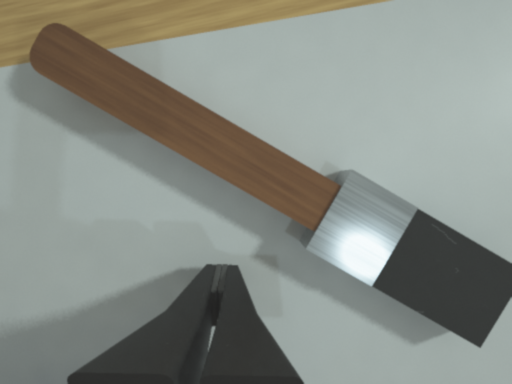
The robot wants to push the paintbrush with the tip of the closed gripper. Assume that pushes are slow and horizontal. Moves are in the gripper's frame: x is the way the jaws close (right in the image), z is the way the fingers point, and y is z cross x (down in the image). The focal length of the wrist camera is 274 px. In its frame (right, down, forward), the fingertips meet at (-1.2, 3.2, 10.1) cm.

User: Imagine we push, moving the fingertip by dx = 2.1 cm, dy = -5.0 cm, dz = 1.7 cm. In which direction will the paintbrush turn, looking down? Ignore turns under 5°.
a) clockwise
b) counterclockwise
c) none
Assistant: a

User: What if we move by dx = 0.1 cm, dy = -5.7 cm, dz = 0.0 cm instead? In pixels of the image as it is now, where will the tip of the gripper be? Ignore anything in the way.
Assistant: (224, 119)

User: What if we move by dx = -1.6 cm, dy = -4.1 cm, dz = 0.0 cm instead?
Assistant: (170, 171)

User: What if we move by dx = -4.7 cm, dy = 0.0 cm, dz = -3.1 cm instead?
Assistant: (28, 354)
